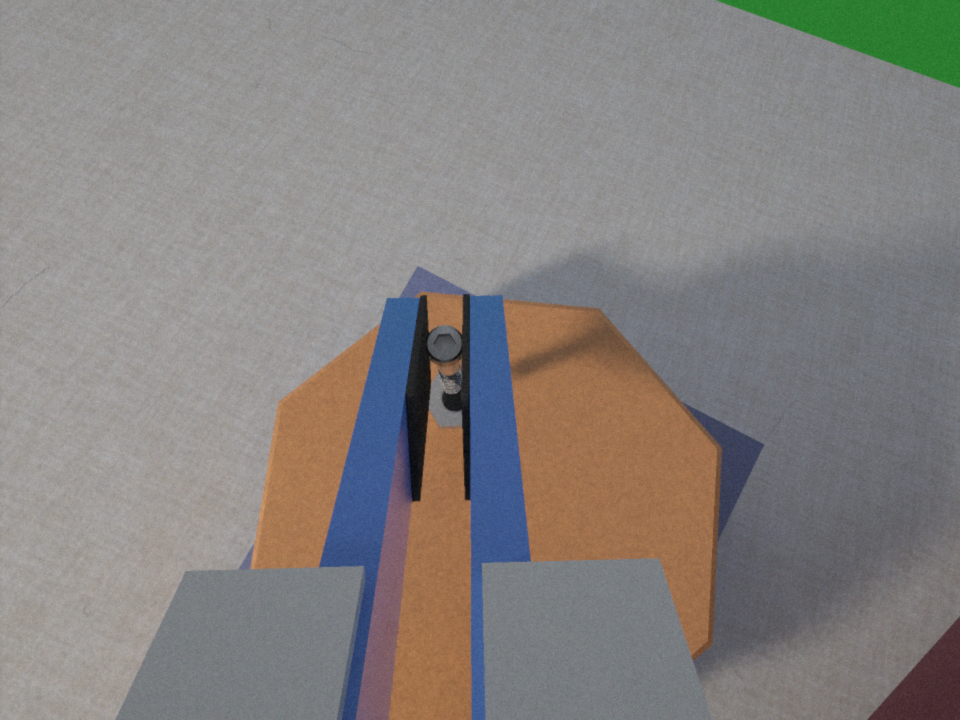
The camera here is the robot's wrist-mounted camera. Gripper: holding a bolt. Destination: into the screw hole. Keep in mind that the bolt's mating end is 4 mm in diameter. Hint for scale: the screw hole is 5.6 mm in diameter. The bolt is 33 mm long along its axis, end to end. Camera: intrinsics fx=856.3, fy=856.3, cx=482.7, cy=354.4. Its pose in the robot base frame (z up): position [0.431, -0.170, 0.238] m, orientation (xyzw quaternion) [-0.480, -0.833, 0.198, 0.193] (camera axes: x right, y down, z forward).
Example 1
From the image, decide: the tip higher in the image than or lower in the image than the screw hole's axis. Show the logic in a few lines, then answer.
Tip at (451, 384), screw hole at (455, 398)
Gap along the axis ≈ 8.9 mm
Pushed straight in, it lands at (455, 393)
Its miss has a component of 4.9 px up in the image
Scale that way ≈ 4.8 px/mm
Offset = 4.9 / 4.8 = 1.0 mm
Answer: higher

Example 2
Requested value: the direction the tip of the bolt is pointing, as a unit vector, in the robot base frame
[-0.33, -0.03, -0.94]

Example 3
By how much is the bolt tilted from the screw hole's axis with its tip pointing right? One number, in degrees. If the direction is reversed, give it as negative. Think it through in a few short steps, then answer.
Tip at (451, 384)
30 mm back along its center line: (445, 347)
If it were straight, that would be at (437, 348)
The difference has a component of 7.4 px right
At about 6.19 px/mm, that's 7.4 / 6.19 = 1.2 mm
Its rear end leans asin(1.2 / 30) = 2° that way, so its tip points left
Answer: -2

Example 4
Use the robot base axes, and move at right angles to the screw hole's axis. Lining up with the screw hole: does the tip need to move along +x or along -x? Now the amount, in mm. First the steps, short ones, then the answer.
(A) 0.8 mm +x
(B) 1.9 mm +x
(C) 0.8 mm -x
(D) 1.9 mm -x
Move right ≈ 0.0 mm, along [-0.45, 0.88, 0.17]
Move down in the image ≈ 1.0 mm, along [0.82, 0.48, -0.31]
x: 0.0 × -0.45 + 1.0 × 0.82 = 0.8 mm
Answer: A

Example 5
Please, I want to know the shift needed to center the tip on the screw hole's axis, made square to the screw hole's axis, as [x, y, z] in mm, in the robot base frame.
[0.9, 0.5, -0.3]

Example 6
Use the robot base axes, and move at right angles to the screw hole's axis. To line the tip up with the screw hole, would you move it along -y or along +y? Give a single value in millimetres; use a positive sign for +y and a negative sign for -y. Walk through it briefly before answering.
Move right ≈ 0.0 mm, along [-0.45, 0.88, 0.17]
Move down in the image ≈ 1.0 mm, along [0.82, 0.48, -0.31]
y: 0.0 × 0.88 + 1.0 × 0.48 = 0.5 mm
Answer: 0.5

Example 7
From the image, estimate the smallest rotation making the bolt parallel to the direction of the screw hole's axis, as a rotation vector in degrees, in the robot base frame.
[2, 1, -1]

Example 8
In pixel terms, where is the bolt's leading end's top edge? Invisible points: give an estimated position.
(452, 374)

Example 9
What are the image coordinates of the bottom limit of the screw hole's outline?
(454, 411)

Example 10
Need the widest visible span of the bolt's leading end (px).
20

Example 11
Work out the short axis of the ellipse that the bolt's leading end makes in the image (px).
20

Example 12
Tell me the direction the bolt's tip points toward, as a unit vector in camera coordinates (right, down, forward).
[0.00, 0.23, 0.97]

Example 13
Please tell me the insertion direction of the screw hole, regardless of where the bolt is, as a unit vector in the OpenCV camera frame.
[0.04, 0.23, 0.97]
